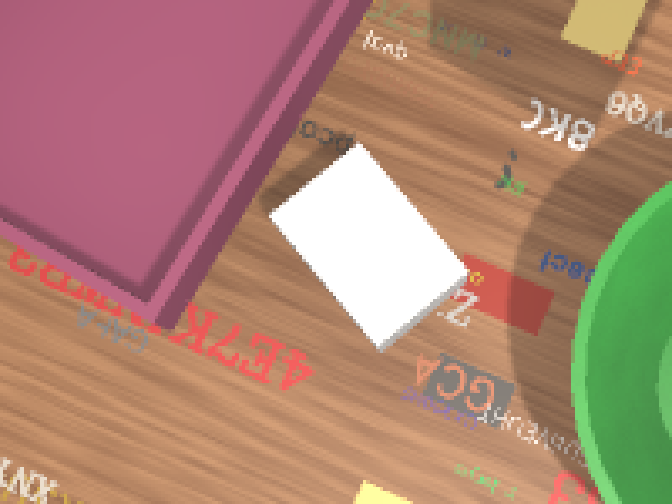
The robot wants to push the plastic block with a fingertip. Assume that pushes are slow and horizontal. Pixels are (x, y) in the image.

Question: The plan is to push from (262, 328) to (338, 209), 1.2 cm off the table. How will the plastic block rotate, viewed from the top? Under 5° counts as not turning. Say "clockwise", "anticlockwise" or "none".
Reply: clockwise
